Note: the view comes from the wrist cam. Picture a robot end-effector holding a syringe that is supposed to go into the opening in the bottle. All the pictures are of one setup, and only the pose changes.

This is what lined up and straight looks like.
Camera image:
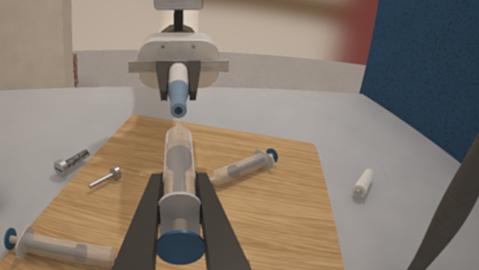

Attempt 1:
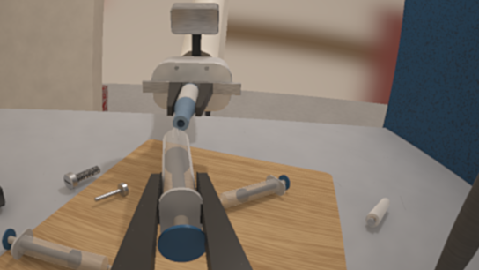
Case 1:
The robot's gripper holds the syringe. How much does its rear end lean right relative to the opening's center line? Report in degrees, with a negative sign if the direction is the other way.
+9
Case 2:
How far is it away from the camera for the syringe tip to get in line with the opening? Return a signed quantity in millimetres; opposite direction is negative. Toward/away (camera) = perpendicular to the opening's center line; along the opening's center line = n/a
+2.9
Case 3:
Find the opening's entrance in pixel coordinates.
[180, 123]
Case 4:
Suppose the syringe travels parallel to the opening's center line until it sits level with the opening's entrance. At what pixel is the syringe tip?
[178, 119]
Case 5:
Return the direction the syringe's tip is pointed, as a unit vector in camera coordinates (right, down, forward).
[-0.08, -0.43, 0.90]

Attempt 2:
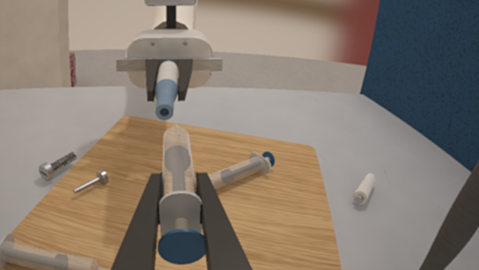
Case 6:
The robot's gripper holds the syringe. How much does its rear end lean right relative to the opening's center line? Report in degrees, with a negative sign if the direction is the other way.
+1
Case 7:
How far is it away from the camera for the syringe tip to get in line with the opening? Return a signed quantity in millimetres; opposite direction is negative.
-7.0
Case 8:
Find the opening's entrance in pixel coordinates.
[164, 112]
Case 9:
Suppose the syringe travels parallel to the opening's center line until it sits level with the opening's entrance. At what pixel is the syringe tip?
[175, 121]
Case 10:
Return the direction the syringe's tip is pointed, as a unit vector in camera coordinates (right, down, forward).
[-0.07, -0.46, 0.88]

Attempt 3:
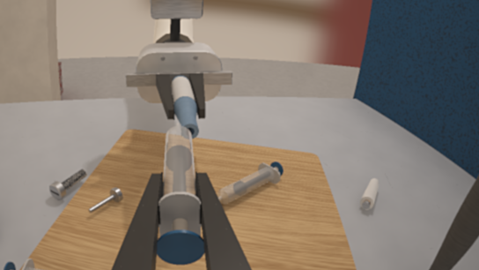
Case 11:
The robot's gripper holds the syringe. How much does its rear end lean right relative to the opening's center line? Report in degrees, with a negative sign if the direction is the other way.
-3
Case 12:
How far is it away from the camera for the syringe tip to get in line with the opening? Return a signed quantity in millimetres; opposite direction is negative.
+6.6
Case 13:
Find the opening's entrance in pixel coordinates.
[190, 131]
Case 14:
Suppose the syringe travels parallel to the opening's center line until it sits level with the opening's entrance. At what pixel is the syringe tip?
[178, 124]
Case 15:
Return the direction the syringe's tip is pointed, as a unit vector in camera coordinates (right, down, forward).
[-0.05, -0.47, 0.88]

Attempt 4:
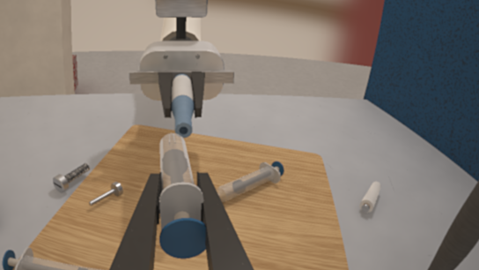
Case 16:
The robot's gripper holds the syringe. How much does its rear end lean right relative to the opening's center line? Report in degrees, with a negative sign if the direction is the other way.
+4
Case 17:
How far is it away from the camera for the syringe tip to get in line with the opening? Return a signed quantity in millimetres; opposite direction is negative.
-0.2
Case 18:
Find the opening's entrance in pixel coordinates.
[183, 130]
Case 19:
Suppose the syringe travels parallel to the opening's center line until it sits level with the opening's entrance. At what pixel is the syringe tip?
[171, 130]
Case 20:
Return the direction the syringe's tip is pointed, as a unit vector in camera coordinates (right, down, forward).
[-0.11, -0.37, 0.92]

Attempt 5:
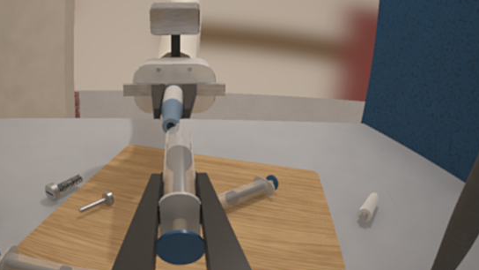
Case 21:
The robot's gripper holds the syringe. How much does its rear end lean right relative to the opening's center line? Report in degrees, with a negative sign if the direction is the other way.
+1
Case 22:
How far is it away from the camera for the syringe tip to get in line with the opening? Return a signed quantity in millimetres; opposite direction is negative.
+5.1
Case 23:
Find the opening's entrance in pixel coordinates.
[170, 126]
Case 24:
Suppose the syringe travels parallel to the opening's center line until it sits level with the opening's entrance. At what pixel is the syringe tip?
[178, 120]
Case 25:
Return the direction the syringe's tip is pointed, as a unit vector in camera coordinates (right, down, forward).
[-0.05, -0.47, 0.88]

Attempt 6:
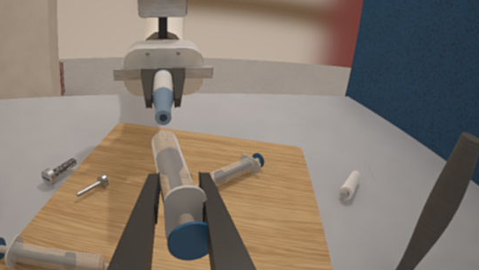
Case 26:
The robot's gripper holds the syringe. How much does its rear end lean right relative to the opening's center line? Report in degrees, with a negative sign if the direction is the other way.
+6
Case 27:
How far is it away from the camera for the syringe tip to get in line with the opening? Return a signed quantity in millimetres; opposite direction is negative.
+0.5
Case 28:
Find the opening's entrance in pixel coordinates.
[163, 117]
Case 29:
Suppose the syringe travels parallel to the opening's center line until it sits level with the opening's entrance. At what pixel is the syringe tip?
[161, 117]
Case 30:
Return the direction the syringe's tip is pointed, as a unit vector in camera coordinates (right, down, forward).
[-0.20, -0.40, 0.89]

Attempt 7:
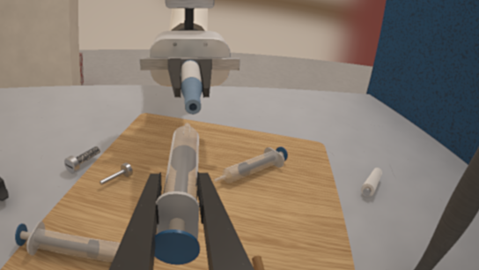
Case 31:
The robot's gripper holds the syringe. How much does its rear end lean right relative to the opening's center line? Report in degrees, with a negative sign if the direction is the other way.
-3
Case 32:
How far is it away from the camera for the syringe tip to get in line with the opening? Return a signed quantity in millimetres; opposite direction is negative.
-1.9
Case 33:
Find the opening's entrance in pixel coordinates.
[193, 107]
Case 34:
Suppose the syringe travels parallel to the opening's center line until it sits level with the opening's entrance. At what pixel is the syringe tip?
[186, 109]
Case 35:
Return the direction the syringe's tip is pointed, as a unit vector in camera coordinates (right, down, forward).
[0.03, -0.47, 0.88]
